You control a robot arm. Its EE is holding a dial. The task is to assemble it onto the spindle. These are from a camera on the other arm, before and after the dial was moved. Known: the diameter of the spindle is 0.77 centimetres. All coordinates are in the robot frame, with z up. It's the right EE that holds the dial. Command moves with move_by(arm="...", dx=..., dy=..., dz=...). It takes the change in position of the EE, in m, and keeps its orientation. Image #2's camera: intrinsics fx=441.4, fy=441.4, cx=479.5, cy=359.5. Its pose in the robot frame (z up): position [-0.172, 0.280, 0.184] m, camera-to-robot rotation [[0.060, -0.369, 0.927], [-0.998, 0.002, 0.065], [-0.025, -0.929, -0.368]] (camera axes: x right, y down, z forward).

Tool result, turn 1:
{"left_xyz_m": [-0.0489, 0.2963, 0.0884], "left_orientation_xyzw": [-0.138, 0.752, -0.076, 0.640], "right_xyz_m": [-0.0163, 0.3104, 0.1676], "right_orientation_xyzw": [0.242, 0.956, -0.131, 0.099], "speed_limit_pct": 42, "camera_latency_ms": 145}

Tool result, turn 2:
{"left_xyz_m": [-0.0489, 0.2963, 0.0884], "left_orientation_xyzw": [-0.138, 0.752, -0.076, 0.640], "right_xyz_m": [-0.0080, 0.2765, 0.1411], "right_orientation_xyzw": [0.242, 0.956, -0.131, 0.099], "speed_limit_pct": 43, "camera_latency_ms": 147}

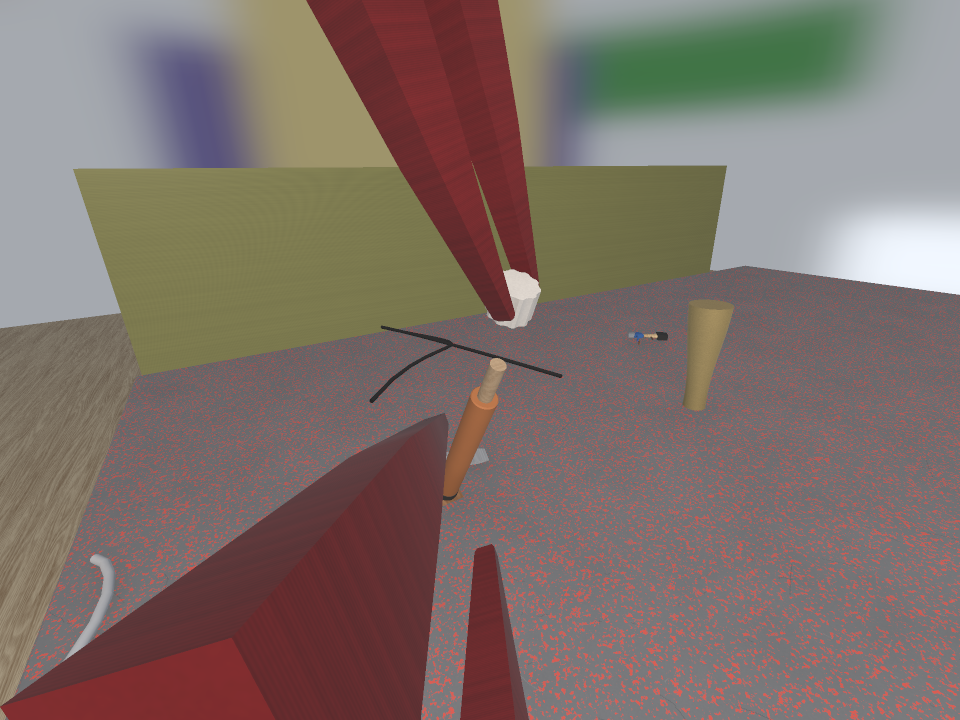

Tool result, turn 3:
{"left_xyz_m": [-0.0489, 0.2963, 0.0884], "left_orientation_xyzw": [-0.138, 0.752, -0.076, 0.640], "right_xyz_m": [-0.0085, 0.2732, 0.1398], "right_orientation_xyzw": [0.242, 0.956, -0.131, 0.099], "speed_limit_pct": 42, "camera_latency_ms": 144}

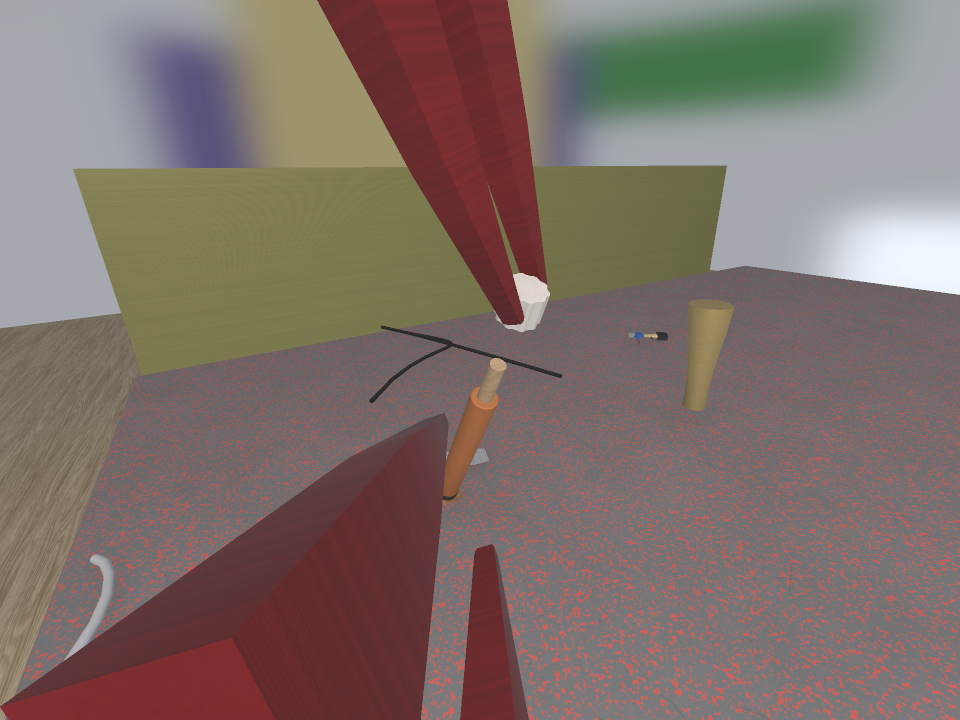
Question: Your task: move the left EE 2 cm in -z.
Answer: move_by(arm="left", dx=0.0000, dy=0.0000, dz=-0.0200)
